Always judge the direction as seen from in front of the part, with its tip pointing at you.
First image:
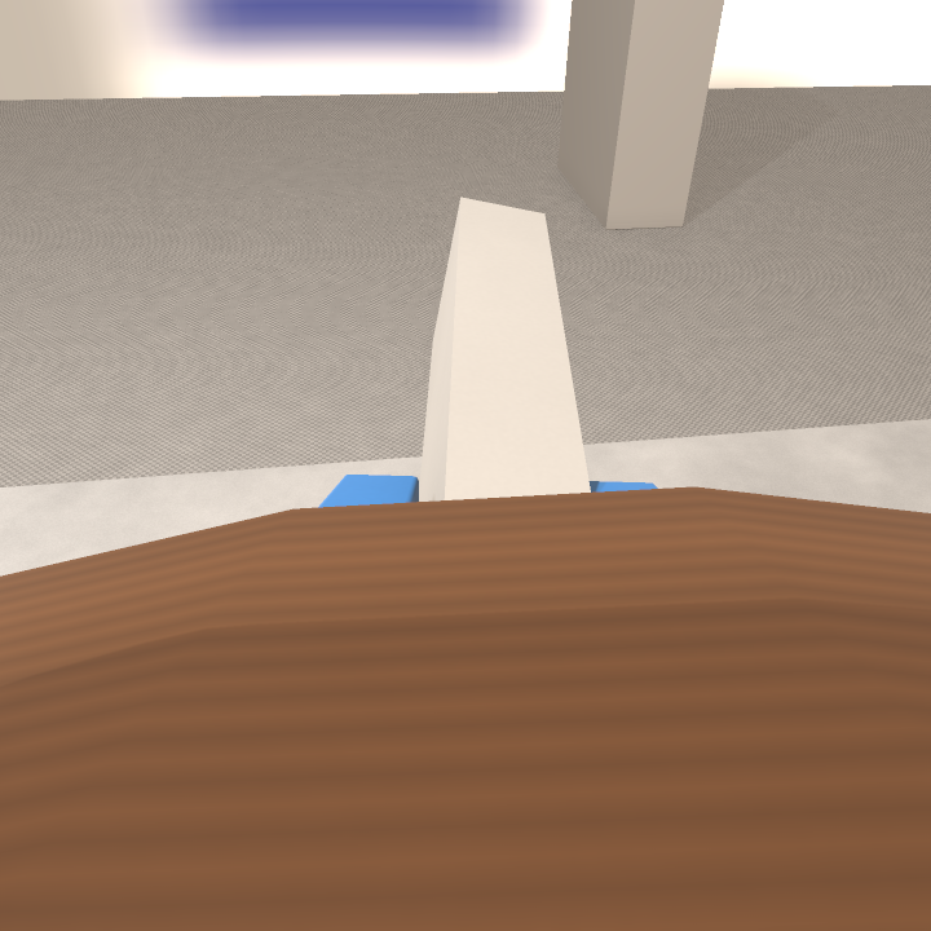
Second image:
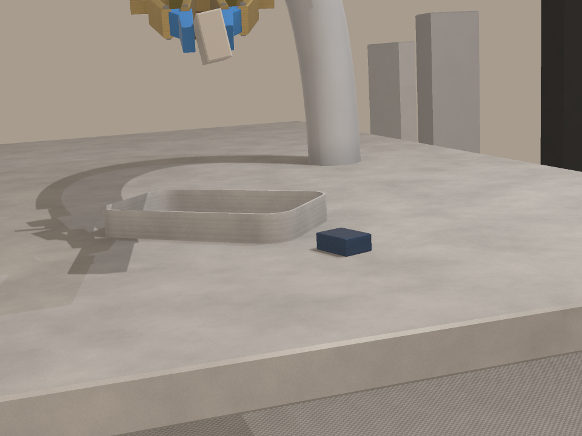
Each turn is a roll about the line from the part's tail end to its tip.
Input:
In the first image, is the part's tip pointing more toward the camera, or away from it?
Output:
Away
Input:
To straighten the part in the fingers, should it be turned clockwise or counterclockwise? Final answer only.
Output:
Clockwise
